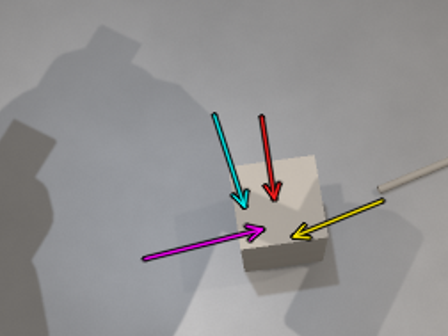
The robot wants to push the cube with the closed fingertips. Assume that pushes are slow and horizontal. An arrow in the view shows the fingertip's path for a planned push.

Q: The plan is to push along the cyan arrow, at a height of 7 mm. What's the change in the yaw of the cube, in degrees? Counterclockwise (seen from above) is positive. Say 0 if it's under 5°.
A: 45
